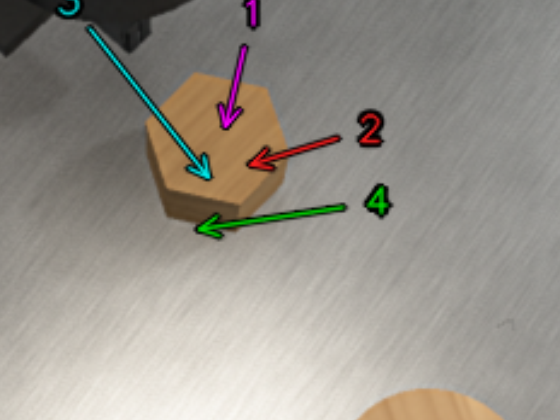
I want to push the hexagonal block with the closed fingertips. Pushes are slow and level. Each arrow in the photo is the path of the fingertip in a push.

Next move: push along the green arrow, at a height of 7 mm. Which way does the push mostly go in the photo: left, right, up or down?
left

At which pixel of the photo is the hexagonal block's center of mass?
(215, 153)

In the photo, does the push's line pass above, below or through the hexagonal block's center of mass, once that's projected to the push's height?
Below it

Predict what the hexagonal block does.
It slides, and turns clockwise by about 30° (seen from above).
